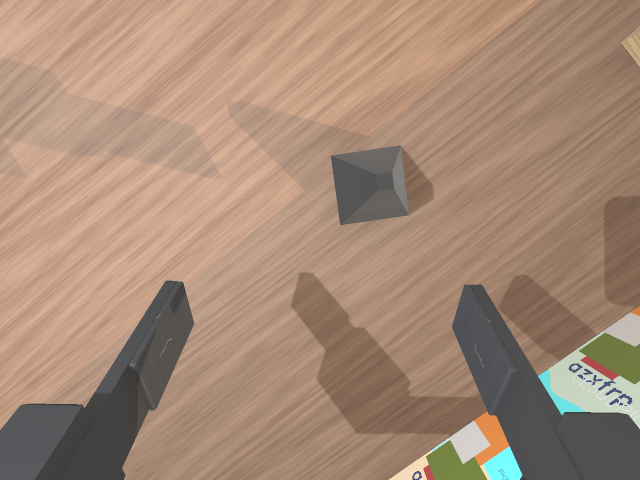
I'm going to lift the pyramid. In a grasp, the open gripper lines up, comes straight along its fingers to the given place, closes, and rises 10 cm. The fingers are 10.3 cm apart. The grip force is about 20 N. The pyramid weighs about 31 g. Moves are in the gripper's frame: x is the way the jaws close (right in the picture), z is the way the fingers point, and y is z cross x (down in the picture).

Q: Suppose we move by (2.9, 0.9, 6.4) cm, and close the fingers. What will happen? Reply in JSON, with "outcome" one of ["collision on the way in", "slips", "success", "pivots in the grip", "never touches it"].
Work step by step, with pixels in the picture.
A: Open fingertips: (283, 236) and (468, 238)
Their height above the table: 1.6 cm
Way in: clear.
Between the pads: nothing. They close 0.5 cm short of it.
Answer: {"outcome": "never touches it"}
